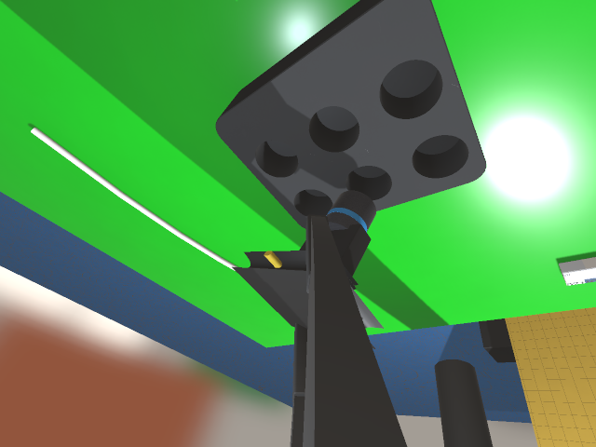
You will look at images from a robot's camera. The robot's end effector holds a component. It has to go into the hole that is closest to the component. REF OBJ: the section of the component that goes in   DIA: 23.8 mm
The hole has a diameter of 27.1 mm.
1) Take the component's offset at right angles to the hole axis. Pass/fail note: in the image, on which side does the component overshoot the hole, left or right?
Left
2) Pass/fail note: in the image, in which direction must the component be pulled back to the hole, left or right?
Right
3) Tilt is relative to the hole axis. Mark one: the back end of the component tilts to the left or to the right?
left
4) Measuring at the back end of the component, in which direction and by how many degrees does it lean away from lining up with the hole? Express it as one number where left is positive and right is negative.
+18°
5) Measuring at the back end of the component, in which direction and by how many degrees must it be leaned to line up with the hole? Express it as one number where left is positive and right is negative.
-18°
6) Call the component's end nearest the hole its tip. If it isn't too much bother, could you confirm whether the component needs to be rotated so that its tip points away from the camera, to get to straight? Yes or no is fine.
Yes
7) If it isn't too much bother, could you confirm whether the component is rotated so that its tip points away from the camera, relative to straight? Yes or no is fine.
No
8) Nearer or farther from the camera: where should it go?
nearer
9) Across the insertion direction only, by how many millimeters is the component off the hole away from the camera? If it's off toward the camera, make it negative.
+3.7 mm
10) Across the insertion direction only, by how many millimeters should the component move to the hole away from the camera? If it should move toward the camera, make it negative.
-3.7 mm
